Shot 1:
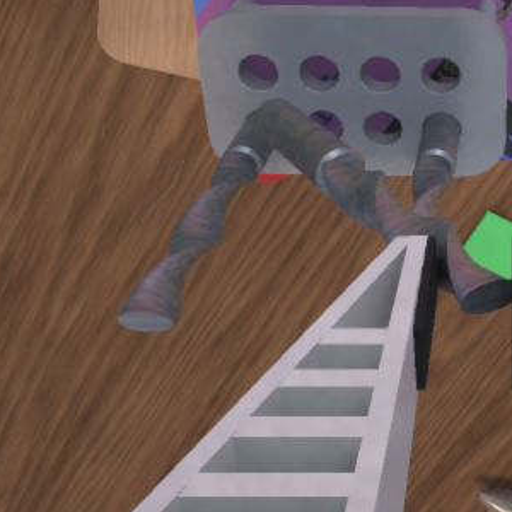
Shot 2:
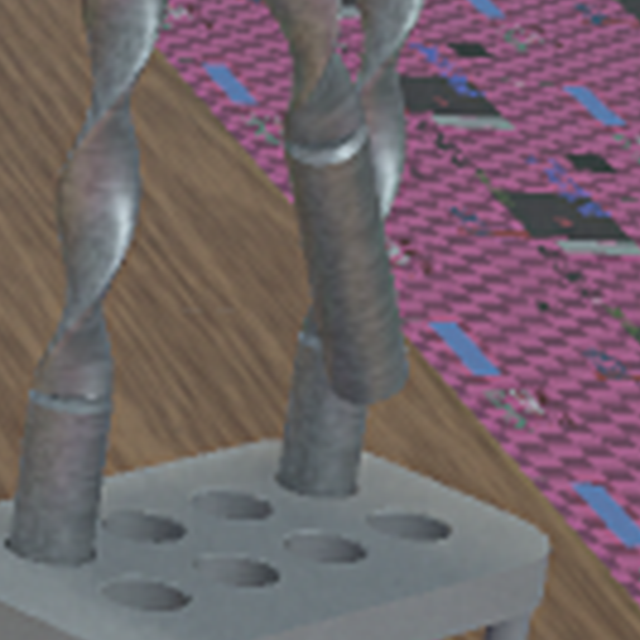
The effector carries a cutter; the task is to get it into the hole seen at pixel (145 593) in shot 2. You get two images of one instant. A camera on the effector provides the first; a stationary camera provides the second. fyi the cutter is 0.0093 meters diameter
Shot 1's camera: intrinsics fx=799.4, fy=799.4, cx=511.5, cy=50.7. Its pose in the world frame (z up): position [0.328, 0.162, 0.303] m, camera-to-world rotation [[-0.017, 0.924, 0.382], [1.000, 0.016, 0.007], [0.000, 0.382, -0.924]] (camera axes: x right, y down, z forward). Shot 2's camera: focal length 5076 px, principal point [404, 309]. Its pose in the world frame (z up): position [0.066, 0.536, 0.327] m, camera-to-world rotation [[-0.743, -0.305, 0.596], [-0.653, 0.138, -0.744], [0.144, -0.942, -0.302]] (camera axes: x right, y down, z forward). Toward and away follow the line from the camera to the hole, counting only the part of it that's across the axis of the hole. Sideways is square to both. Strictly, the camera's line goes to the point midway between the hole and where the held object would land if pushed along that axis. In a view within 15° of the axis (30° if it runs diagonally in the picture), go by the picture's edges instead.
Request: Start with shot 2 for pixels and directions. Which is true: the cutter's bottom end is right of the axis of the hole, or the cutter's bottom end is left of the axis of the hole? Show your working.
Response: Leading end at [368, 378], hole at [145, 593]
Gap along the axis ≈ 18.7 mm
Pushed straight in, it lands at [345, 531]
Its miss has a component of 188.8 px right
Scale that way ≈ 8.93 px/mm
Offset = 188.8 / 8.93 = 21.1 mm
Answer: right
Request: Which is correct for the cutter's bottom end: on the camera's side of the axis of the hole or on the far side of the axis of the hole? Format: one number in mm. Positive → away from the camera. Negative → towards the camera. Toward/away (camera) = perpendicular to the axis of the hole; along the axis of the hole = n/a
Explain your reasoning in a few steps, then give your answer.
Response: Shot 2: leading end at [368, 378], hole at [145, 593]
Shot 1: leading end at [273, 117], hole at [440, 76]
Let g be the gap along the axis, d the offset away from shot 2's camera, and s the offset to the right in shot 2
s ≈ 21.1 mm
In shot 2 it looks 27.6 mm out along the axis: 0.93 g + 0.36 d - 0.01 s = 27.6
In shot 1 it looks -34.3 mm across the axis (right is positive): -0.62 d - 0.78 s = -34.3
Solving: g = 18.8 mm, d = 28.8 mm
Answer: 28.8
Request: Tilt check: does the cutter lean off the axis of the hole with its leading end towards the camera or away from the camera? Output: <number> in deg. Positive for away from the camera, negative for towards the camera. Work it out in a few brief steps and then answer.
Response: If it were straight, the cutter would be seen about 72° from end-on
It's seen about 41° from end-on
Its back end leans 72 - 41 = 31° towards the camera, so its leading end points away from the camera
Answer: 31
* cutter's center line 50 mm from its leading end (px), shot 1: [360, 188]
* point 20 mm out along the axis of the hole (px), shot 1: [433, 113]
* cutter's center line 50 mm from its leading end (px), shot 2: [313, 74]
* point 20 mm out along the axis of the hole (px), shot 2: [169, 422]
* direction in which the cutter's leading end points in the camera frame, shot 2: [0.11, 0.65, 0.75]
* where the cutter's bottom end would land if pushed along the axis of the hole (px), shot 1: [294, 82]
